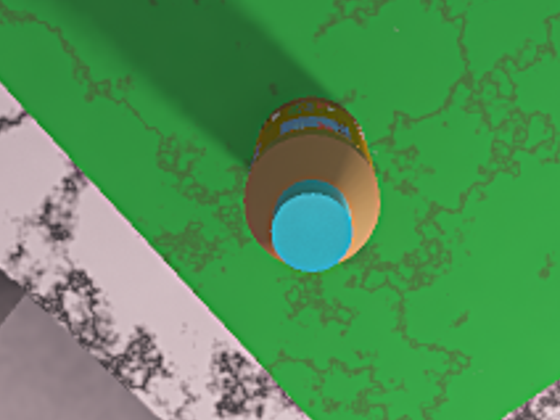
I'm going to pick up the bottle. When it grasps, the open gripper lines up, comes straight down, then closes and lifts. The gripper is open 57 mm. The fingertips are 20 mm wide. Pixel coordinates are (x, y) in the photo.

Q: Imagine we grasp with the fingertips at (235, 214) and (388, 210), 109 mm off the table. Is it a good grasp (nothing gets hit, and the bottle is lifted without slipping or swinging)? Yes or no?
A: Yes
